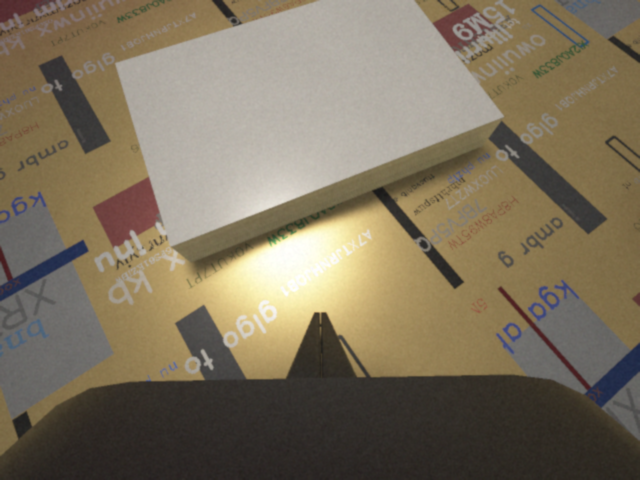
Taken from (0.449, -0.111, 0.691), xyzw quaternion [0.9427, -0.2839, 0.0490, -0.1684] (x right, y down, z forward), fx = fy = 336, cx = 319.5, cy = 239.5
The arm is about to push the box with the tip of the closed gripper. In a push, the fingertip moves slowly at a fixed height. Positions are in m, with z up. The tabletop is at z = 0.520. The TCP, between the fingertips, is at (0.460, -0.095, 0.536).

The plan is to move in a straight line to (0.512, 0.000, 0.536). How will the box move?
It slides along with almost no turn.
